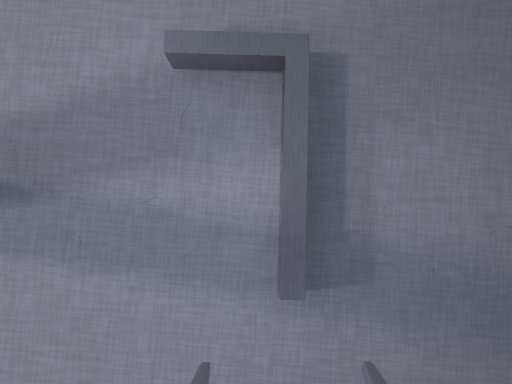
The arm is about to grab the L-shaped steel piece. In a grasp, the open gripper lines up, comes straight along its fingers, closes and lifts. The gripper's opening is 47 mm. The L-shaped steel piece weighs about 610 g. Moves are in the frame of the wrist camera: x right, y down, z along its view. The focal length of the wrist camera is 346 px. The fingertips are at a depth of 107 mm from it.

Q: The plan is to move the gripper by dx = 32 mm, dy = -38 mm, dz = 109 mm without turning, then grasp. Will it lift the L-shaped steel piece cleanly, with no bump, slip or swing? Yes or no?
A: No
